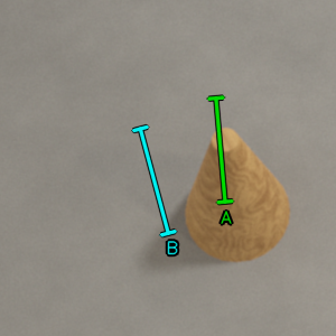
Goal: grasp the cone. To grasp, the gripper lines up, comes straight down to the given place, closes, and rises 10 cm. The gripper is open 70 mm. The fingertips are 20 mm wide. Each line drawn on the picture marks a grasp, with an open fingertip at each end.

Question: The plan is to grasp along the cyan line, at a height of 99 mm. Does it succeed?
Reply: No
